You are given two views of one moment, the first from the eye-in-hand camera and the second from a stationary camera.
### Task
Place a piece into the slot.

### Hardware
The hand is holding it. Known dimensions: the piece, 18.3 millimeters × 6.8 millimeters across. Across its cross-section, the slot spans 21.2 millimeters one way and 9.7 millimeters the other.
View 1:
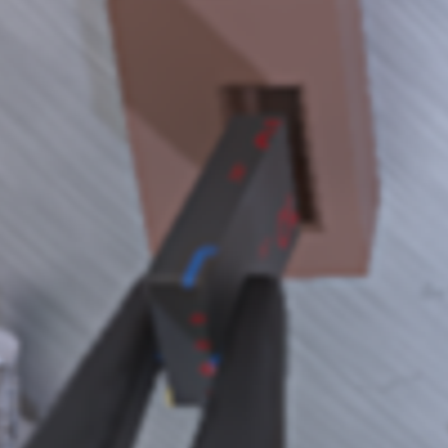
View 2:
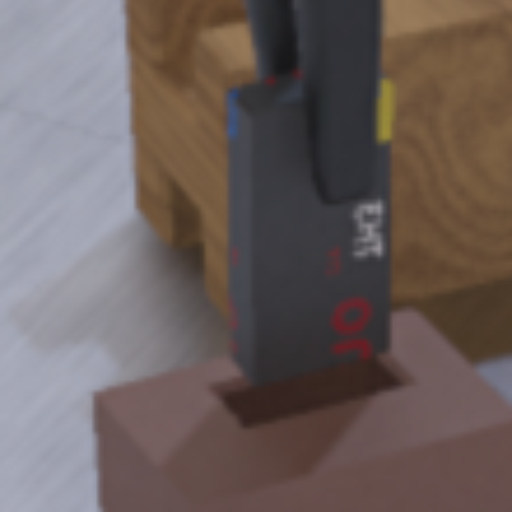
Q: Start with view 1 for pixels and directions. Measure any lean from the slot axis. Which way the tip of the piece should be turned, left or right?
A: It should be turned to the left.

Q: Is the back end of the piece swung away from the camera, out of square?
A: Yes
